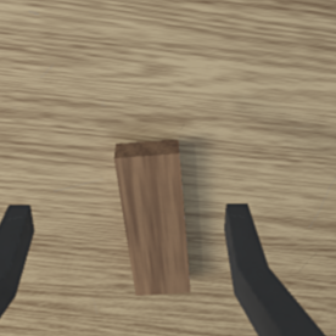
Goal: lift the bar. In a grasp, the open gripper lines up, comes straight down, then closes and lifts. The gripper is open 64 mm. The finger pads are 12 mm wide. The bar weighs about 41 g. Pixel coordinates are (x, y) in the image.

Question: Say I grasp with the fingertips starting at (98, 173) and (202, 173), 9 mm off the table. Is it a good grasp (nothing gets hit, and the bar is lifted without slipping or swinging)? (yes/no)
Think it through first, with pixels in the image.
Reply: Way in: clear.
The fingers overlap it by 5 mm from their tips.
Width at the pads: 39 mm
Once gripped, the pads press on it about 5° from head-on.
Weight: about 41 g
Center of mass: (155, 222), 43 mm horizontally from the middle of where it's gripped
The pads can hold that.
Answer: yes
